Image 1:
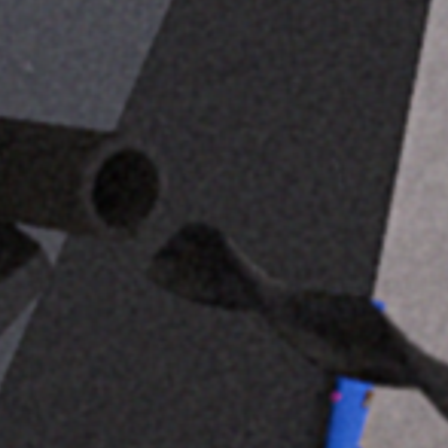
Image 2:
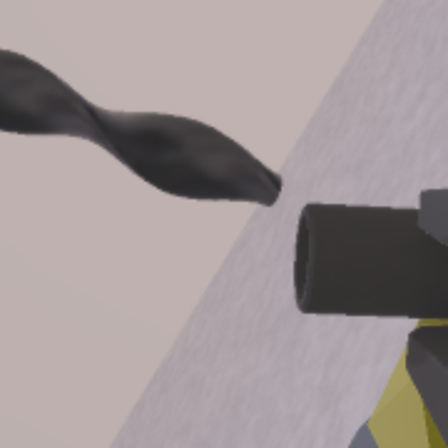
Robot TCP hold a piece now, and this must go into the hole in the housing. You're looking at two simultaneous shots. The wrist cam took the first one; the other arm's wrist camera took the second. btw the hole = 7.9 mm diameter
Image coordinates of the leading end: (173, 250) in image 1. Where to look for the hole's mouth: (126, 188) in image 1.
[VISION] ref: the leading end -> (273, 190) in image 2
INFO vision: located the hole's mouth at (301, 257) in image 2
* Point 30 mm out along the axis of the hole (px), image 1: (354, 227)
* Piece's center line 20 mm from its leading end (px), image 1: (336, 329)
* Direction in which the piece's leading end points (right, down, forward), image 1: [-0.85, -0.30, 0.43]
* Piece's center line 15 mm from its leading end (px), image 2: (129, 136)
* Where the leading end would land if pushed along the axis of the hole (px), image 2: (308, 192)
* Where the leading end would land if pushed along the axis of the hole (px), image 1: (149, 245)
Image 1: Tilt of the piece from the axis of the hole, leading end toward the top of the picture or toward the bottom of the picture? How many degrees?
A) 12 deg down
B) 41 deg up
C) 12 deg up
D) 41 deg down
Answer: C
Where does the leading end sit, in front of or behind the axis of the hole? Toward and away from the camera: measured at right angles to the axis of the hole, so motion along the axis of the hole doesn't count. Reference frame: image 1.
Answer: Behind
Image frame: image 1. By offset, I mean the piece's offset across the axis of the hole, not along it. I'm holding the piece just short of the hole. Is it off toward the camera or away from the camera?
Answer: It's off away from the camera.
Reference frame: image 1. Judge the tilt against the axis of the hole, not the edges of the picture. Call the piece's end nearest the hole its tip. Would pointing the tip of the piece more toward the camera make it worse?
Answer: Yes
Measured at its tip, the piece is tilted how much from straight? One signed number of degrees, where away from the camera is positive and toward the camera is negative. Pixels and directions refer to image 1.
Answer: -12°
